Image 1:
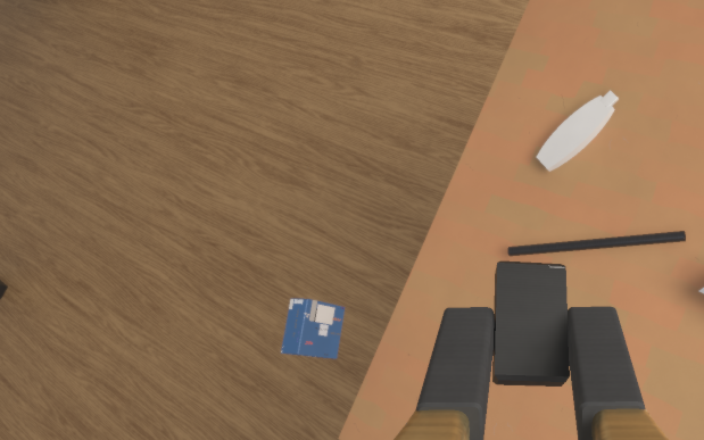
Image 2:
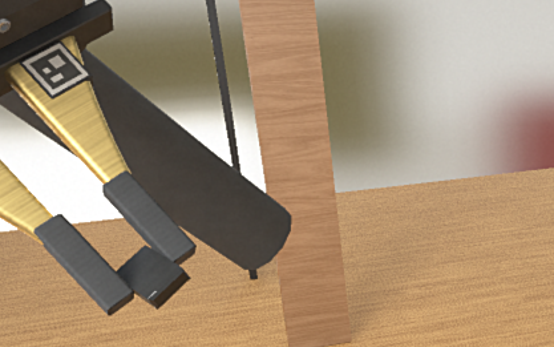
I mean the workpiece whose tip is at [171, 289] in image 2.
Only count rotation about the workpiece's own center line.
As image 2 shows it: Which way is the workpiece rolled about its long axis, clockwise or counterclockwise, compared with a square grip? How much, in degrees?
8° counterclockwise
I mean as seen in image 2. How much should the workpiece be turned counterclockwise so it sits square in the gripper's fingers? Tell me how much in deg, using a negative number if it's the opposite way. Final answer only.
-8
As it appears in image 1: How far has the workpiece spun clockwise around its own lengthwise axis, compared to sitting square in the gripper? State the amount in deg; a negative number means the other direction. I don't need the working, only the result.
8
